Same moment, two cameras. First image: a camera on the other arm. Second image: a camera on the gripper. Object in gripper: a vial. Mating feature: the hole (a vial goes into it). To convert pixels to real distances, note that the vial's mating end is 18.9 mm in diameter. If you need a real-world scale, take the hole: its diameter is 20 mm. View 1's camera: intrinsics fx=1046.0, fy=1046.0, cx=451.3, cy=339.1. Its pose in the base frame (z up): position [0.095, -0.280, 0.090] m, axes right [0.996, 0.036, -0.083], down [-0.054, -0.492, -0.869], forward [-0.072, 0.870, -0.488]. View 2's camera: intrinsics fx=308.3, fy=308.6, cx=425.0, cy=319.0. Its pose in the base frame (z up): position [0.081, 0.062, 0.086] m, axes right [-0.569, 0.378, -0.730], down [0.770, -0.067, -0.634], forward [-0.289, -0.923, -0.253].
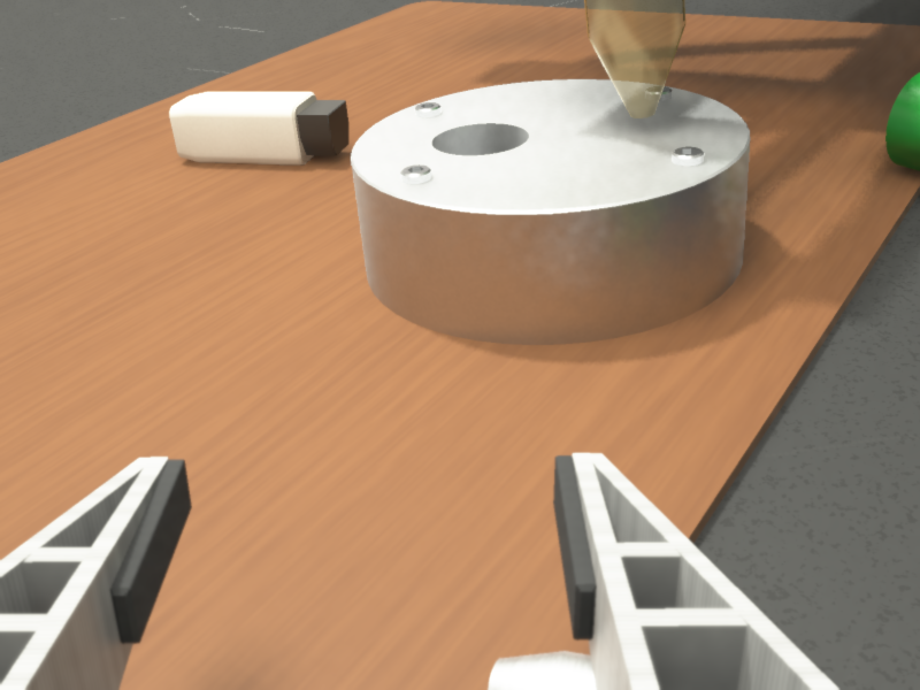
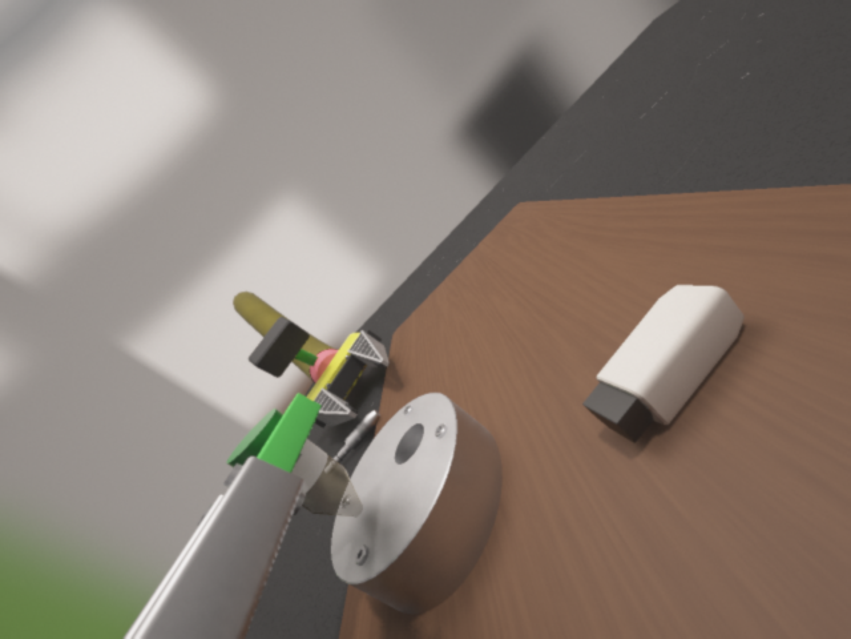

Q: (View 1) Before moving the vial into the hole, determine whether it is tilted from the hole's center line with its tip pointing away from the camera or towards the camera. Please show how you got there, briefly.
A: Tip at (642, 114)
20 mm back along its center line: (635, 13)
If it were straight, that would be at (643, 13)
The difference has a component of 1.0 px away from the camera
At about 1.23 px/mm, that's 1.0 / 1.23 = 0.8 mm
Its back end leans asin(0.8 / 20) = 2° that way, so its tip points towards the camera
Answer: Towards
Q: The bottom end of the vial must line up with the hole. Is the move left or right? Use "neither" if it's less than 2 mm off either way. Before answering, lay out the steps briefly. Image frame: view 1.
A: Tip at (642, 114), hole at (480, 138)
Gap along the axis ≈ 2.4 mm
Pushed straight in, it lands at (642, 126)
Its miss has a component of 162.7 px right
Scale that way ≈ 4.94 px/mm
Offset = 162.7 / 4.94 = 32.9 mm
Answer: Left
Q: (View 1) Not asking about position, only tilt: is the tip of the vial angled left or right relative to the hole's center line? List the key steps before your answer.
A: Tip at (642, 114)
20 mm back along its center line: (635, 13)
If it were straight, that would be at (643, 13)
The difference has a component of 7.9 px left
At about 5.26 px/mm, that's 7.9 / 5.26 = 1.5 mm
Its back end leans asin(1.5 / 20) = 4° that way, so its tip points right
Answer: Right
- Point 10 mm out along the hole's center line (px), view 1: (476, 90)
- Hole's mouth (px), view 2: (409, 443)
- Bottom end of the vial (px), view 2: (359, 510)
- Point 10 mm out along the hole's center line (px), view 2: (392, 430)
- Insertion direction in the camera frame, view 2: [0.73, 0.63, 0.25]
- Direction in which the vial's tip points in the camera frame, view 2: [0.67, 0.69, 0.27]
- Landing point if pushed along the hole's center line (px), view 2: (363, 513)
